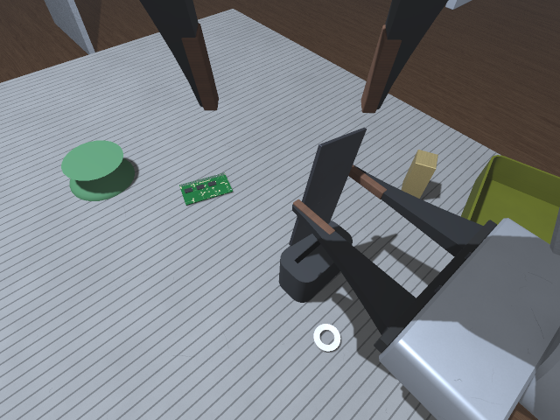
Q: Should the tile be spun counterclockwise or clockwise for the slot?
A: Counterclockwise
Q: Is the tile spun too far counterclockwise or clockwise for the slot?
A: Clockwise
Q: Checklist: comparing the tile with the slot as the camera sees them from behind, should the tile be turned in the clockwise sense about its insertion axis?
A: No
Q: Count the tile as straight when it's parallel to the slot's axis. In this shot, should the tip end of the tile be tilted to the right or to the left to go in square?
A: It should be tilted to the right.
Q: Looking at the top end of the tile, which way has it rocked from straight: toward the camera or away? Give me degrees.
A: Away from the camera, 10.6°
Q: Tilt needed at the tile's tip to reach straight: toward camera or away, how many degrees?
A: Away, 10.6°
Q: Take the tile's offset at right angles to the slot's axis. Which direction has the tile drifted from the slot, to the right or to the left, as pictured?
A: It has drifted to the left.
